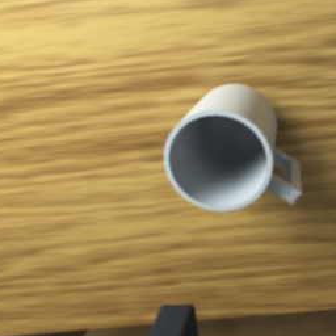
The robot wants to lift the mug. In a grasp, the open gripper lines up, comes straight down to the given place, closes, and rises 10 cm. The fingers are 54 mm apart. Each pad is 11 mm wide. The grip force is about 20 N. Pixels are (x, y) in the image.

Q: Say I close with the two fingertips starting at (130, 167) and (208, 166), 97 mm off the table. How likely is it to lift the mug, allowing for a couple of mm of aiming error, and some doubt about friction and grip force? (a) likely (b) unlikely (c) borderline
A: c
